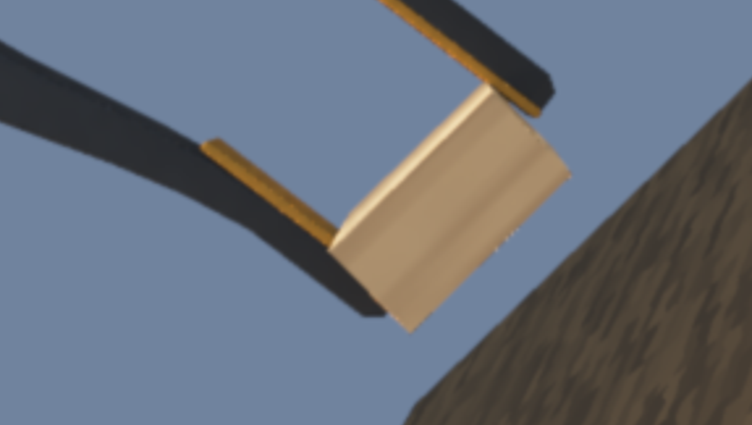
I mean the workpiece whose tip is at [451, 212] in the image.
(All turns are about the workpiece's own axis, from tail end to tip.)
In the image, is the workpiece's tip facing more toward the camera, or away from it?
toward
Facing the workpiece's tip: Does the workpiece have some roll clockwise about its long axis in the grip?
yes
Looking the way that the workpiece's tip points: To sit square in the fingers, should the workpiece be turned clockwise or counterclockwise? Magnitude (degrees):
clockwise, 8°
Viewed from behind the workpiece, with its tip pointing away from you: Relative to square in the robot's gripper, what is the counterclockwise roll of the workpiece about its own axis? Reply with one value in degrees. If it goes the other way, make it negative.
8
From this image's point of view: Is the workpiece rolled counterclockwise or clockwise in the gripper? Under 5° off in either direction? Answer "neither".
clockwise
